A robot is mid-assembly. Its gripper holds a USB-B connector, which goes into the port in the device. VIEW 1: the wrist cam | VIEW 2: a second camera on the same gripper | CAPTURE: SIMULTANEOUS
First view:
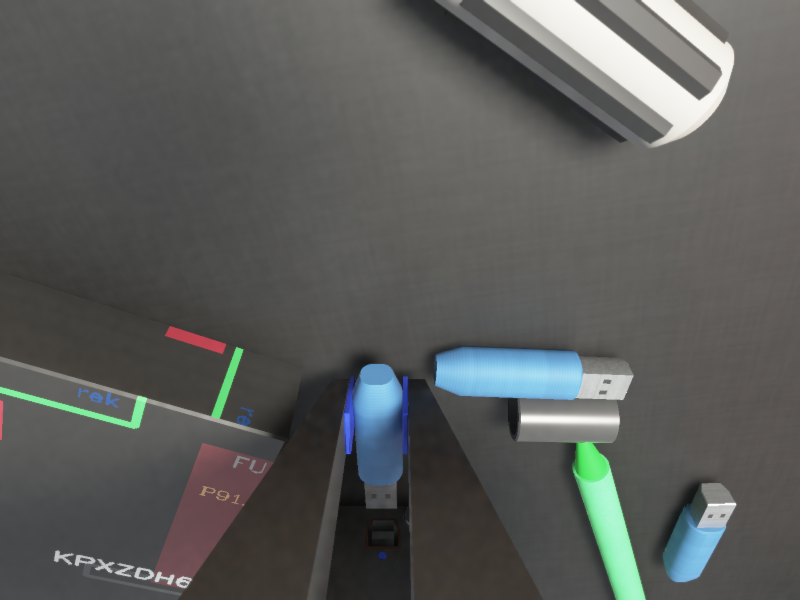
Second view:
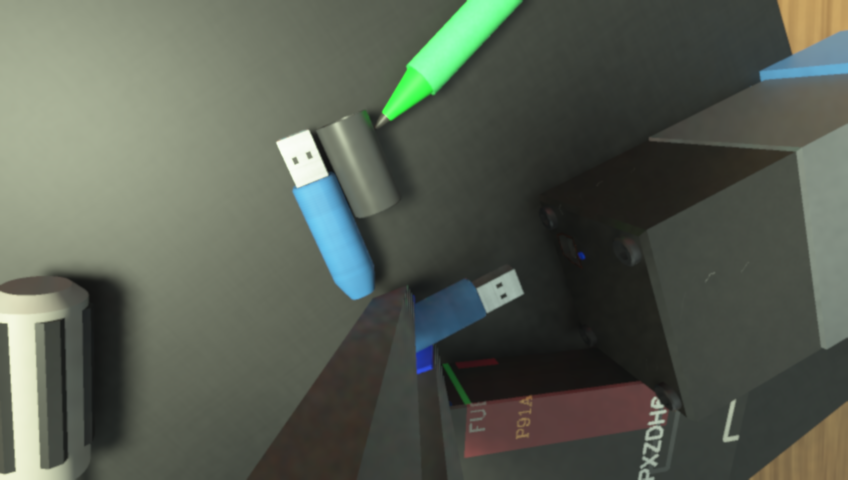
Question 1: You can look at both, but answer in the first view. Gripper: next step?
It's lined up and straight, so guide it straight in.
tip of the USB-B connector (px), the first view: (381, 496)
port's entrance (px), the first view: (382, 533)
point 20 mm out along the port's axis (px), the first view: (381, 491)
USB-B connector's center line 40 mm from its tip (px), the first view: (377, 390)
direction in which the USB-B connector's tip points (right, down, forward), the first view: [0.01, 0.81, 0.59]
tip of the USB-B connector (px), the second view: (514, 276)
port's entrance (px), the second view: (568, 248)
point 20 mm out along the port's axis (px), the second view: (507, 280)
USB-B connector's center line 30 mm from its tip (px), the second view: (418, 326)
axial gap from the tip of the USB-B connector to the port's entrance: 18 mm
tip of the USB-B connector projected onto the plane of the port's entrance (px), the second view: (568, 248)
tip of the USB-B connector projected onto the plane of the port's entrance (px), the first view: (383, 533)
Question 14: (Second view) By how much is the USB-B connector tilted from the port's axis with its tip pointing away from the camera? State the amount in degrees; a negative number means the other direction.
0
